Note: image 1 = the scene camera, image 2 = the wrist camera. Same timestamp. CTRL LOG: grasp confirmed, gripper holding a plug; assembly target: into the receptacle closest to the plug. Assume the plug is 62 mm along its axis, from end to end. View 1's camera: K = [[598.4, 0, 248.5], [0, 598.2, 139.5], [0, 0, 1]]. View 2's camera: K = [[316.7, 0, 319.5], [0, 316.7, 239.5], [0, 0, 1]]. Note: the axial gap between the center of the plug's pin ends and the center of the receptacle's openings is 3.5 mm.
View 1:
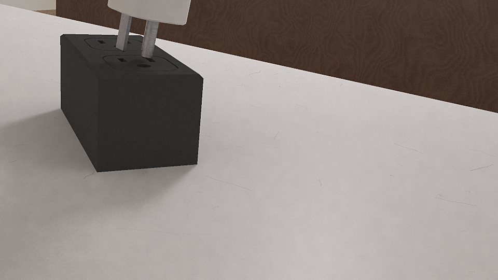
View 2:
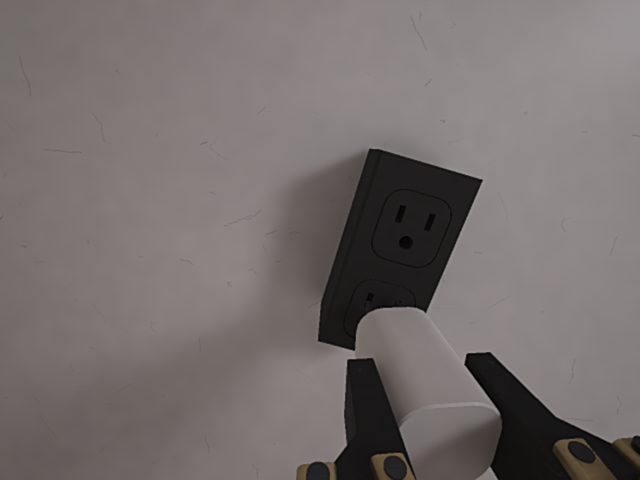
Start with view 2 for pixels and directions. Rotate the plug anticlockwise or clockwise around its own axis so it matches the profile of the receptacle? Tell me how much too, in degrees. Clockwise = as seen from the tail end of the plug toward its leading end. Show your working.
Across its leading end, its midline runs from [364, 316] to [396, 315]
Matched to the receptacle, that would run from [365, 313] to [395, 319]
So it's rolled about 15° anticlockwise
Final answer: 15° clockwise
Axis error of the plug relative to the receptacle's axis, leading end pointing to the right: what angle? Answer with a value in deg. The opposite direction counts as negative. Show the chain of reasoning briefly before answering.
Leading end at [380, 316]
50 mm back along its center line: [427, 411]
If it were straight, that would be at [404, 405]
The difference has a component of 20.0 px to the right
At about 3.47 px/mm, that's 20.0 / 3.47 = 5.8 mm
Its tail end leans asin(5.8 / 50) = 7° that way, so its leading end points to the left
Final answer: -7
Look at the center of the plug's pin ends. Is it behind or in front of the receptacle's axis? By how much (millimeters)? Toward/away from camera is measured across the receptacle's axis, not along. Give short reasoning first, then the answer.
View 2: leading end at [380, 316], receptacle at [378, 313]
View 1: leading end at [139, 54], receptacle at [139, 62]
Let g be the gap along the axis, d the offset away from view 2's camera, and s the offset to the right in view 2
s ≈ 0.4 mm
In view 2 it looks 1.1 mm out along the axis: 0.51 g + 0.86 d = 1.1
In view 1 it looks 3.6 mm out along the axis: 0.98 g - 0.14 d + 0.16 s = 3.6
Solving: g = 3.5 mm, d = -0.8 mm
Final answer: 0.8 mm in front
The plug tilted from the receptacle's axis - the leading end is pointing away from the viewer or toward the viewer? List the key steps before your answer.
If it were straight, the plug would be seen about 31° from end-on
It's seen about 37° from end-on
Its tail end leans 37 - 31 = 6° away from the viewer, so its leading end points toward the viewer
Final answer: toward
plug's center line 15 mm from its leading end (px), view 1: [145, 19]
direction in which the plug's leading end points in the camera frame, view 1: [-0.23, 0.94, 0.27]
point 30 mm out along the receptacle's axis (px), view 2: [390, 356]
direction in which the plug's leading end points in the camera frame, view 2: [-0.09, -0.33, 0.94]
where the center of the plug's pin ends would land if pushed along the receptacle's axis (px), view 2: [379, 312]
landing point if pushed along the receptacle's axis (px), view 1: [139, 62]
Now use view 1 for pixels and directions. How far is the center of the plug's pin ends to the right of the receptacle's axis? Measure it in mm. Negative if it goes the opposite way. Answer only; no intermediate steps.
-0.3
